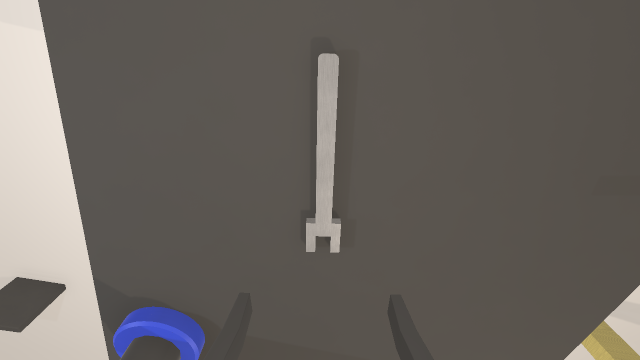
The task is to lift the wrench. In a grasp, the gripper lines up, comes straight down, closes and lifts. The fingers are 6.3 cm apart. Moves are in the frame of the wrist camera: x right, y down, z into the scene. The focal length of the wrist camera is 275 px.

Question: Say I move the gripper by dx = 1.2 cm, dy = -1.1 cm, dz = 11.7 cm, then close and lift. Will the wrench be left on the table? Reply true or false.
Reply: false

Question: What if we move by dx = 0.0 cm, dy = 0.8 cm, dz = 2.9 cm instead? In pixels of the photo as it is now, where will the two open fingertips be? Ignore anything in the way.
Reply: [264, 293] and [375, 294]

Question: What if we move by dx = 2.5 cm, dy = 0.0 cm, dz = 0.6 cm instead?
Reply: [305, 296] and [436, 298]
